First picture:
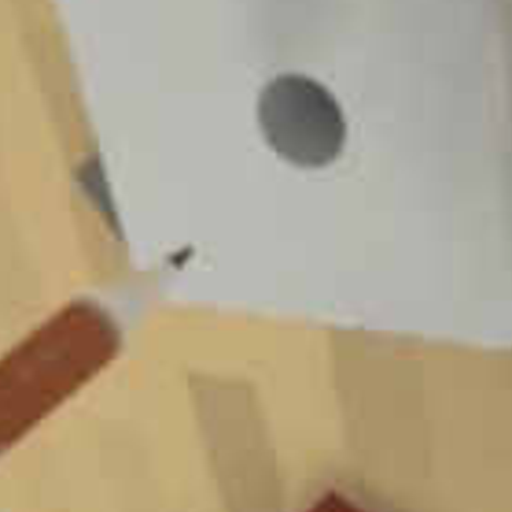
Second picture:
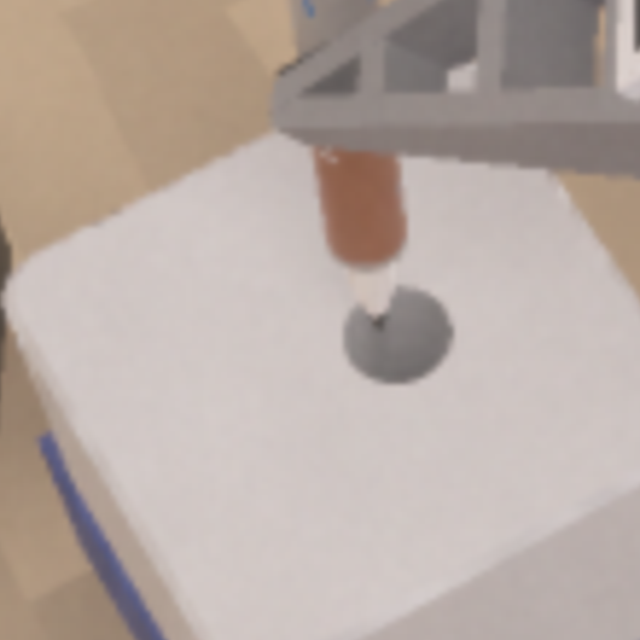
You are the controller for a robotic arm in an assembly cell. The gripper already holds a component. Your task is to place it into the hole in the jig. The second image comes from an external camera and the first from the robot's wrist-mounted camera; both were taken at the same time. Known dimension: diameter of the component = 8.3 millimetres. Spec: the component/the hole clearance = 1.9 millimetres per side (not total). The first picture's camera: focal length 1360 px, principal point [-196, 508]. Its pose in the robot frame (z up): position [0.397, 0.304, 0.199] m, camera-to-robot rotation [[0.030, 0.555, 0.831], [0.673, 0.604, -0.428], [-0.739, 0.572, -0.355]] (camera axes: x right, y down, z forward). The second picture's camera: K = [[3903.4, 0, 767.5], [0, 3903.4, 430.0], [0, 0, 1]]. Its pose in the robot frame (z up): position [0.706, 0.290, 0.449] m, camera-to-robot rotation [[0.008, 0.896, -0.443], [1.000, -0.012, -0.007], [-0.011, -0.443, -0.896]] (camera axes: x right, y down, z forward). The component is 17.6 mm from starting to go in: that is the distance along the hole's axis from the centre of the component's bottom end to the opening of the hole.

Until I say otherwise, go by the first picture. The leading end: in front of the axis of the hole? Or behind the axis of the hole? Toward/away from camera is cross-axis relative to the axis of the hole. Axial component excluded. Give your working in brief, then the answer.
The first picture: leading end at [191, 248], hole at [300, 122]
The second picture: leading end at [379, 327], hole at [397, 335]
Let g be the gap along the axis, d the offset away from the first picture's camera, and s the offset downward in the first picture
s ≈ 3.8 mm
In the first picture it looks 17.6 mm out along the axis: 0.7 g + 0.71 d - 0.01 s = 17.6
In the second picture it looks 1.1 mm out along the axis: 0.47 g - 0.69 d - 0.55 s = 1.1
Solving: g = 17.7 mm, d = 7.4 mm
Final answer: Behind
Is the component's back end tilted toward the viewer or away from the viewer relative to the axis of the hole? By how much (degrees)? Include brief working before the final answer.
Leading end at [191, 248]
30 mm back along its center line: [25, 385]
If it were straight, that would be at [18, 386]
The difference has a component of 6.3 px toward the viewer
At about 4.76 px/mm, that's 6.3 / 4.76 = 1.3 mm
Its back end leans asin(1.3 / 30) = 2° that way, so its leading end points away from the viewer
Final answer: Toward, 2°
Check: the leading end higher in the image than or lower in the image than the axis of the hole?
Lower
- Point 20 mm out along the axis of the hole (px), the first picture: [192, 206]
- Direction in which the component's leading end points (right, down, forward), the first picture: [0.72, -0.57, 0.40]
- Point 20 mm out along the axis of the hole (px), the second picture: [379, 246]
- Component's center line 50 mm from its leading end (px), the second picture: [342, 59]
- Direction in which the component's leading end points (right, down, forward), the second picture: [-0.02, 0.47, 0.88]
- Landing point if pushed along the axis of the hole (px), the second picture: [395, 403]
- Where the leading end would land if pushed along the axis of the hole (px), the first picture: [282, 176]
